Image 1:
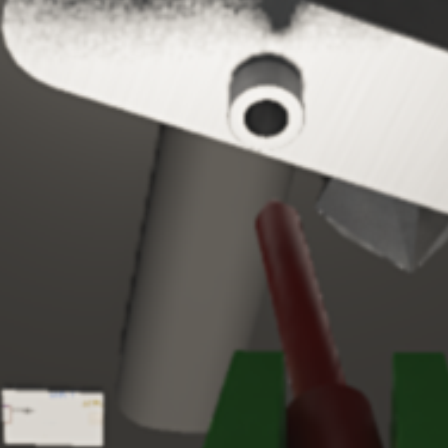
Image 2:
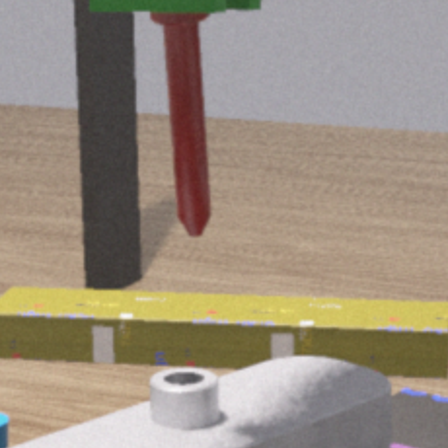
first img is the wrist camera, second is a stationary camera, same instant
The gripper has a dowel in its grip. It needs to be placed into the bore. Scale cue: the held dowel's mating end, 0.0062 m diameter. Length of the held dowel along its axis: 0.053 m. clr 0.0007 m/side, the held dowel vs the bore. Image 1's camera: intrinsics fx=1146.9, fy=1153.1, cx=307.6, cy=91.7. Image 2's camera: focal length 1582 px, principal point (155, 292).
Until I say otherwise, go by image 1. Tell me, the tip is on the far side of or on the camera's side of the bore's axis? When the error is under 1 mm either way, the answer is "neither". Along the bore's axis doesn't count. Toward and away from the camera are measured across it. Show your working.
Image 1: tip at (272, 206), bore at (266, 118)
Image 2: tip at (195, 234), bore at (184, 378)
Let g be the gap along the axis, d the offset away from image 1's camera, and s the offset to the right in image 1
s ≈ 0.5 mm
In image 1 it looks 12.3 mm out along the axis: 0.54 g + 0.84 d = 12.3
In image 2 it looks 25.6 mm out along the axis: 0.95 g + 0.13 d - 0.3 s = 25.6
Solving: g = 27.5 mm, d = -3.1 mm
Final answer: Camera's side

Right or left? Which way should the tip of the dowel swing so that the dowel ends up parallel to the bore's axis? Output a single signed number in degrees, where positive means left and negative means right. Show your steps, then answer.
Tip at (272, 206)
30 mm back along its center line: (311, 357)
If it were straight, that would be at (279, 360)
The difference has a component of 32.2 px right
At about 8.47 px/mm, that's 32.2 / 8.47 = 3.8 mm
Its rear end leans asin(3.8 / 30) = 7° that way, so its tip points left
Final answer: -7
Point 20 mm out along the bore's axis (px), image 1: (269, 191)
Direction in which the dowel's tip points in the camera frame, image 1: [-0.18, -0.51, 0.84]
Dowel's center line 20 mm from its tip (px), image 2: (188, 127)
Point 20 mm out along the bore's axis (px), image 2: (181, 273)
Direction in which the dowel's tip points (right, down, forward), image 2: [0.08, 0.92, 0.38]
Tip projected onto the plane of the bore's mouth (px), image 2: (198, 381)
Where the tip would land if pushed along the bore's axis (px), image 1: (268, 102)
